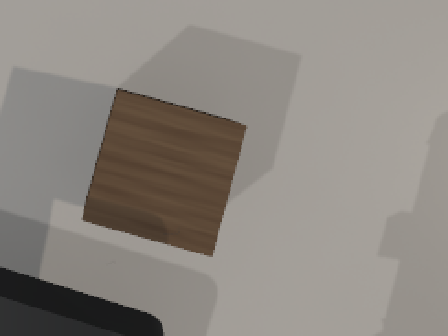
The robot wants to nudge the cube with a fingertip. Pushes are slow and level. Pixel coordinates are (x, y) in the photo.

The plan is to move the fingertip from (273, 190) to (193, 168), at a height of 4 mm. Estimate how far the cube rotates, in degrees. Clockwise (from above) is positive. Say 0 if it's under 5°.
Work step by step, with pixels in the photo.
In the photo, it goes mostly left.
The center of mass is at (160, 164). Projected to the push's height, it's at (157, 159).
The push's line passes through the center of mass.
Pushing left, through the center of mass, slides it with almost no turn.
Answer: 0
